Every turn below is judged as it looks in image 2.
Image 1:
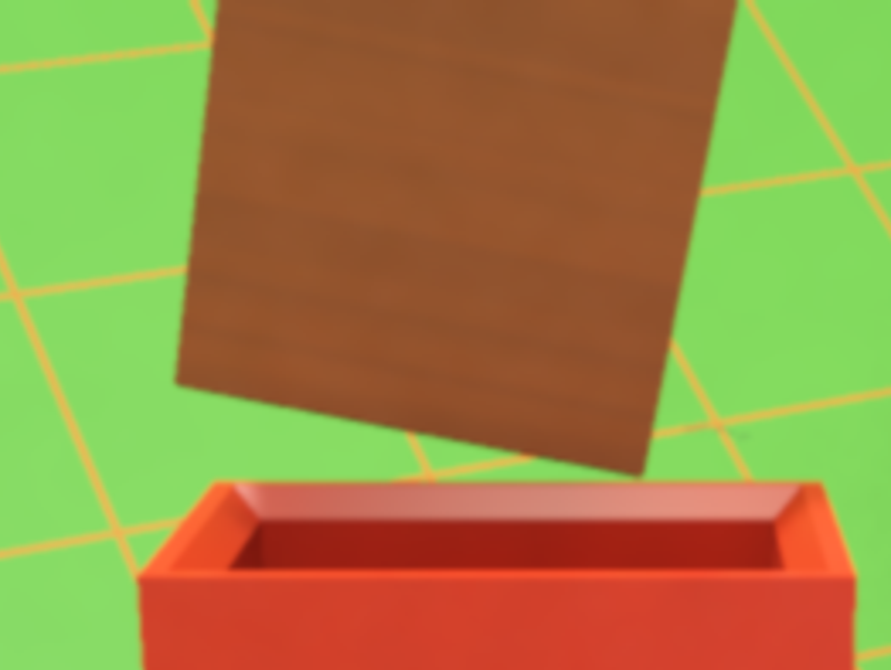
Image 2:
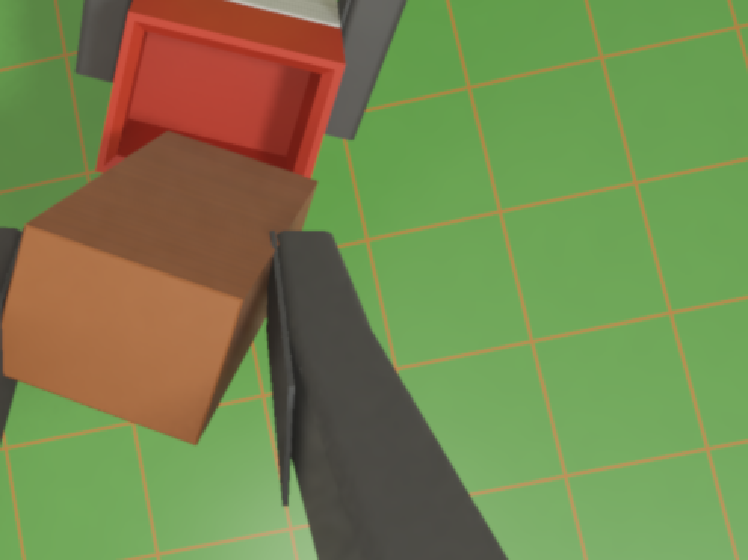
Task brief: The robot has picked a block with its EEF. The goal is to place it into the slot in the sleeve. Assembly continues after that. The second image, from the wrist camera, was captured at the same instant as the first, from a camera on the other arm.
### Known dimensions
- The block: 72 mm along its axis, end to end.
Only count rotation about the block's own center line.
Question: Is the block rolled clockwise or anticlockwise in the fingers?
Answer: Clockwise
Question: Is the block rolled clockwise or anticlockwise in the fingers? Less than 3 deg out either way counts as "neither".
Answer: Clockwise
